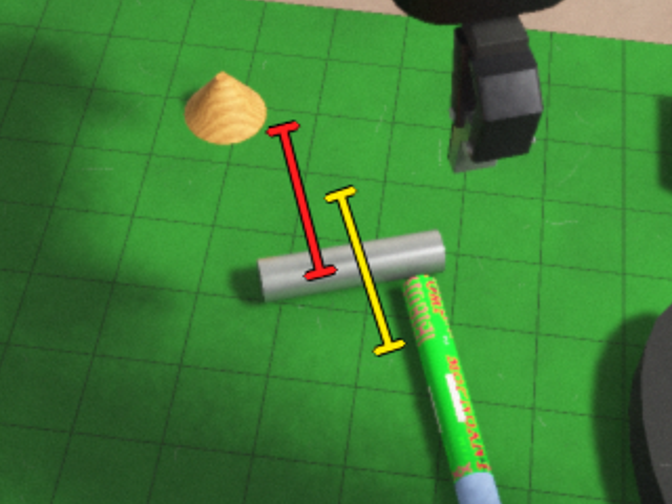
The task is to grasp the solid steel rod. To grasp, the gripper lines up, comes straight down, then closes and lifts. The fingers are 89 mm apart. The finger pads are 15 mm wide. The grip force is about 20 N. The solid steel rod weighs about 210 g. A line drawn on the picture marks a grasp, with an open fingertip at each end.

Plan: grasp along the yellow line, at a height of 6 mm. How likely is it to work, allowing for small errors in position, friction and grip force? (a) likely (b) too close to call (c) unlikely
a
